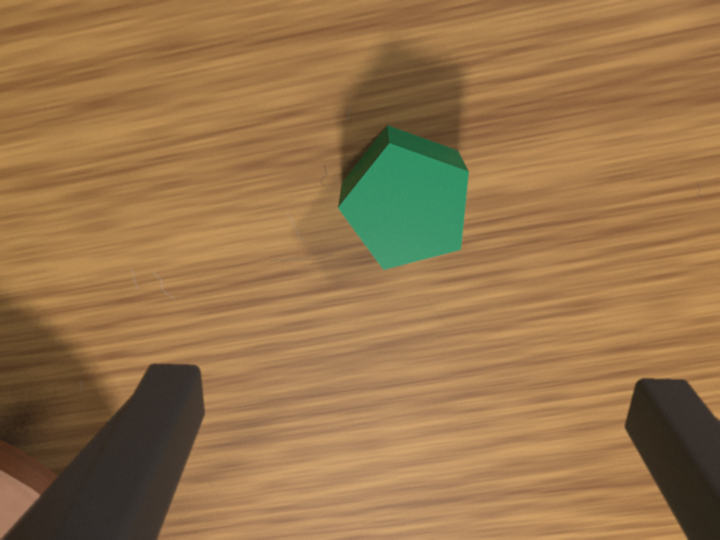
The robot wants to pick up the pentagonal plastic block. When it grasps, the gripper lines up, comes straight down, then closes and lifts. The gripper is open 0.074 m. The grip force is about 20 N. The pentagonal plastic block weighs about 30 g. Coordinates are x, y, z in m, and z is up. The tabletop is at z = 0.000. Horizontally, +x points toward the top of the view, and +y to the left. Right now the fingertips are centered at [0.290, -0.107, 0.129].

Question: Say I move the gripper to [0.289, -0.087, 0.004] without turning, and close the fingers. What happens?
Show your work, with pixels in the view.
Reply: Open fingertips: [235, 182] and [441, 188]
Their height above the table: 0.004 m
Way in: a finger hits the pentagonal plastic block at [451, 195].
Answer: A finger hits the pentagonal plastic block on the way in.

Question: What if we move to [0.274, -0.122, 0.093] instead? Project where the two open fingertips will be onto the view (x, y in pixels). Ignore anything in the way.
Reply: [310, 355] and [621, 364]

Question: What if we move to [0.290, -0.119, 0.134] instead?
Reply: [270, 408] and [713, 422]

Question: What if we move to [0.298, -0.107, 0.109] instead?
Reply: [224, 297] and [597, 308]

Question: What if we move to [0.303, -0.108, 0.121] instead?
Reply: [212, 298] and [628, 311]

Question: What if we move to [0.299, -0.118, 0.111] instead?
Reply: [280, 295] and [661, 307]

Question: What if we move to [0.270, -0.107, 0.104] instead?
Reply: [241, 394] and [569, 404]

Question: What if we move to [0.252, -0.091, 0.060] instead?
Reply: [221, 357] and [466, 364]
